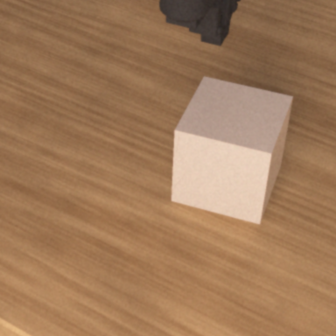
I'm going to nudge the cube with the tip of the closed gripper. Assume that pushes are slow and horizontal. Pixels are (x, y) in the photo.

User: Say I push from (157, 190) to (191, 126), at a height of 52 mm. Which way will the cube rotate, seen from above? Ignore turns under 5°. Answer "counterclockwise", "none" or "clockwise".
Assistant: clockwise
